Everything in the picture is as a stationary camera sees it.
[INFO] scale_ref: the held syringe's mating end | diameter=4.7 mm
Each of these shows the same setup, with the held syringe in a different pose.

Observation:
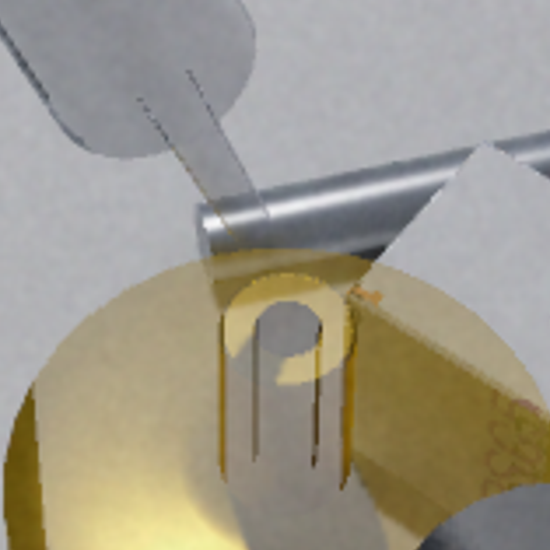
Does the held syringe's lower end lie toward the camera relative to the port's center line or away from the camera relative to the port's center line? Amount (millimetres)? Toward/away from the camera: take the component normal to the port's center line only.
3 mm away
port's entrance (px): (288, 328)
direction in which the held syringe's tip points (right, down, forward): [0.31, 0.59, 0.74]

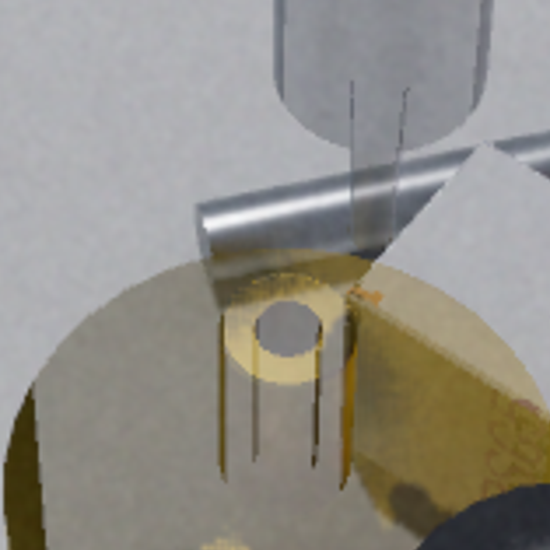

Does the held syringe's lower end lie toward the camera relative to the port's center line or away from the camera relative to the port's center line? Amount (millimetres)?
7 mm away
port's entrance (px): (288, 328)
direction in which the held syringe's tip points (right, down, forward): [-0.02, 0.64, 0.77]

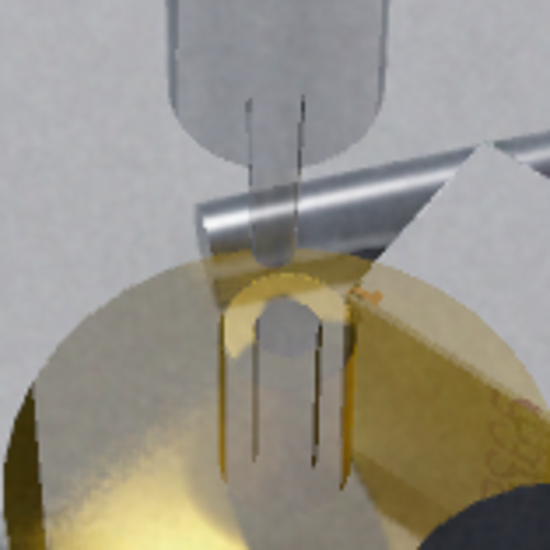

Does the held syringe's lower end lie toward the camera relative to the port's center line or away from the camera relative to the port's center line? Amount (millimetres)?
4 mm away
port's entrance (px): (288, 328)
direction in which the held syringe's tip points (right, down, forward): [-0.02, 0.64, 0.77]

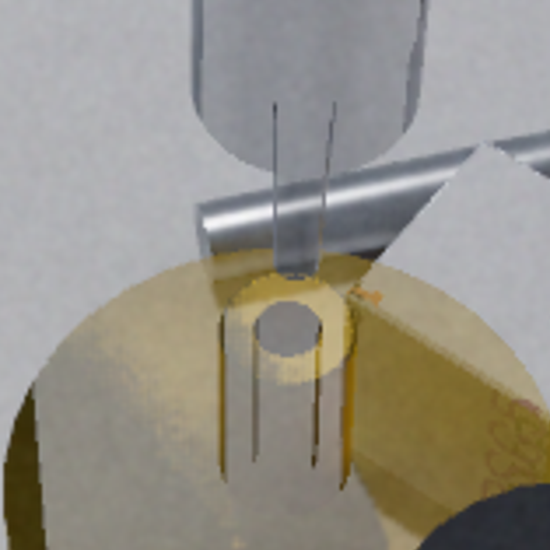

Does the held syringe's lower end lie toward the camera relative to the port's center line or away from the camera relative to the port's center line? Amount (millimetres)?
5 mm toward
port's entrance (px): (288, 328)
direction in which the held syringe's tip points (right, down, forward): [-0.03, 0.65, 0.76]

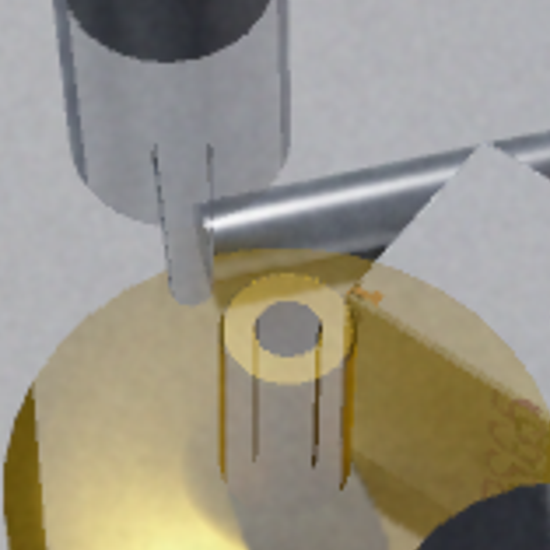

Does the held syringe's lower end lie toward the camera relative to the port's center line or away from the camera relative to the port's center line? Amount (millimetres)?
1 mm toward
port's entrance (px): (288, 328)
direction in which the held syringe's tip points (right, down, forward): [0.01, 0.60, 0.80]

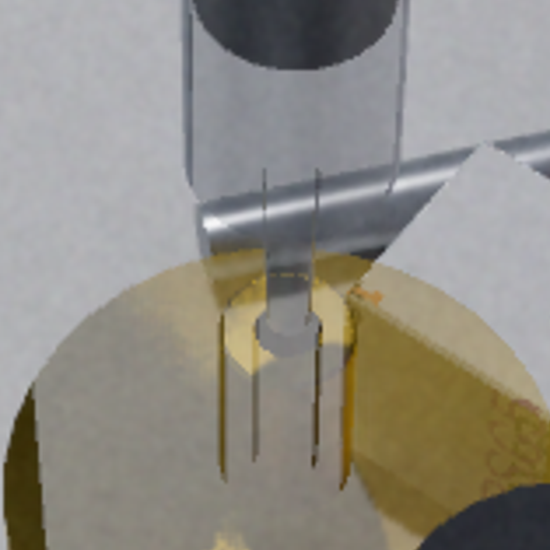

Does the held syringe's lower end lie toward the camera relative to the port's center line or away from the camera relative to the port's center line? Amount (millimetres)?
0 mm
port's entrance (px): (288, 328)
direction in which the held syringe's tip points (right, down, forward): [-0.02, 0.64, 0.77]

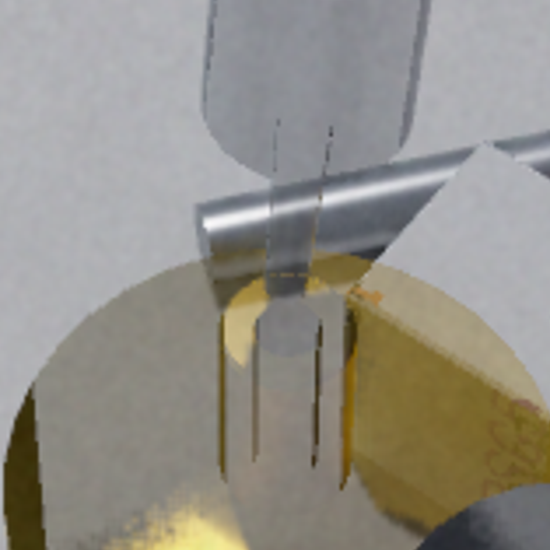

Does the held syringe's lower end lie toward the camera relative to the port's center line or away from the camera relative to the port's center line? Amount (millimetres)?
3 mm away
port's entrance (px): (288, 328)
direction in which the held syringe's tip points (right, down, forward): [-0.08, 0.70, 0.71]

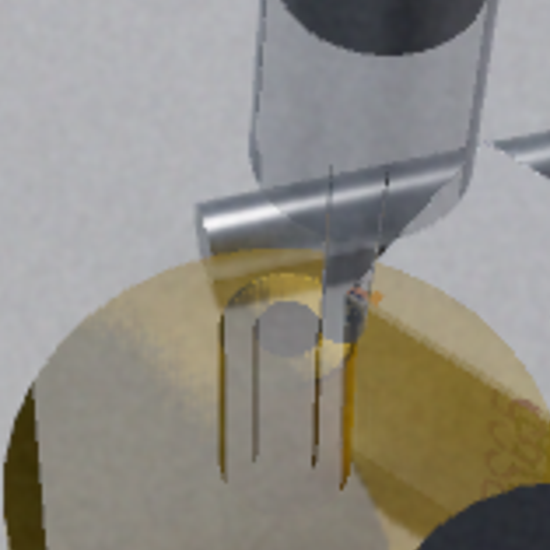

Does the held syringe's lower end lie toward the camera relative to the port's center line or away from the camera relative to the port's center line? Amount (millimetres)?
7 mm toward
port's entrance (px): (288, 328)
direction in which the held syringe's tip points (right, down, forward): [-0.05, 0.66, 0.75]
